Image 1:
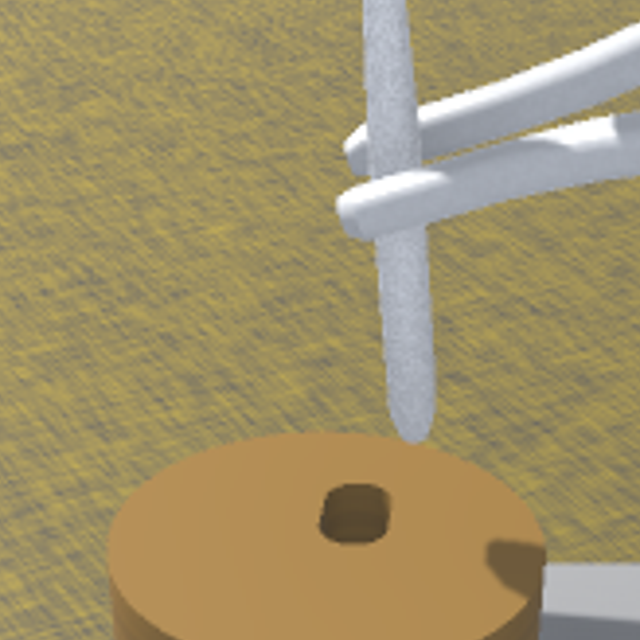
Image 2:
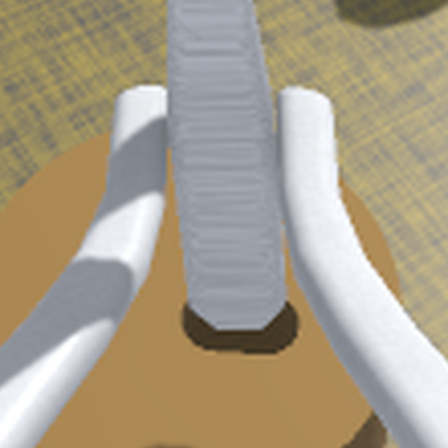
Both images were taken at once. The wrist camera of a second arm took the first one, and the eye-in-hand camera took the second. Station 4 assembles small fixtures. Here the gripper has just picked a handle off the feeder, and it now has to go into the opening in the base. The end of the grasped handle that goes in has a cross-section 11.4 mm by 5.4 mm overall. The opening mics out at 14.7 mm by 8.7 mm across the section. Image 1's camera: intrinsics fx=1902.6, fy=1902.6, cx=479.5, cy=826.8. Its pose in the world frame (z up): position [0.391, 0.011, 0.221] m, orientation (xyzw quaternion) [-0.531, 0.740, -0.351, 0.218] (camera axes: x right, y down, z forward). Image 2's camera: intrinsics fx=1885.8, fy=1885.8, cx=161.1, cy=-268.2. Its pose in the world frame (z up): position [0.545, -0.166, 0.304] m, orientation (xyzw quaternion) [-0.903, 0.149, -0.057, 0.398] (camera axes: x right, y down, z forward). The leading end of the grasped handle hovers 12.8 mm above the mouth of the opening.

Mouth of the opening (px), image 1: (356,513)
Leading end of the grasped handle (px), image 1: (415,426)
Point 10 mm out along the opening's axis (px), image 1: (356,443)
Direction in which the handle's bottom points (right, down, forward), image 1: [0.04, 0.70, 0.71]
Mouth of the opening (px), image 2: (239,320)
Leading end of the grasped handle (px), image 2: (239,318)
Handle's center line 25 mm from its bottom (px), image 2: (226,179)
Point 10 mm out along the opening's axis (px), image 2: (240,277)
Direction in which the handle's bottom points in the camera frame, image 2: [0.08, 0.79, 0.60]
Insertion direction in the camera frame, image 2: [0.02, 0.74, 0.68]
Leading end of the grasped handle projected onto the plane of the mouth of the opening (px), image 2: (238,373)
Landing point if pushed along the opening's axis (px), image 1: (412,516)
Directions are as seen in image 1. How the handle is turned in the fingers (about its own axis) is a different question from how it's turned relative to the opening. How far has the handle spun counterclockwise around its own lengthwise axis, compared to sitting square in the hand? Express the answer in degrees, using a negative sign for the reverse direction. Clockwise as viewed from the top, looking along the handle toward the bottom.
-0.2
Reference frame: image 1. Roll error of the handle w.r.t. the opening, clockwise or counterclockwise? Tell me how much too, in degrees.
3.6 degrees counterclockwise
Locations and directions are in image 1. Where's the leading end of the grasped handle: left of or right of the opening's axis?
Right
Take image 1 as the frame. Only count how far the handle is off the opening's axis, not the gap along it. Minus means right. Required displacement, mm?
7.1 mm
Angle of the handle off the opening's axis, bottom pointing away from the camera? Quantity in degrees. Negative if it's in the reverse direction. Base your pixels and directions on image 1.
+3.8
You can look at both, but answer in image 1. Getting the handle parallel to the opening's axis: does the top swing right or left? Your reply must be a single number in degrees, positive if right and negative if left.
+5.2
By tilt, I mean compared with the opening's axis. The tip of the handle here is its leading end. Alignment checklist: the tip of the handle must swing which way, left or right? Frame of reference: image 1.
left
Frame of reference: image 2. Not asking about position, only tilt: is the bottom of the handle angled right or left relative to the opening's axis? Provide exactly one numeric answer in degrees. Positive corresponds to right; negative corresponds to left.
+4.0
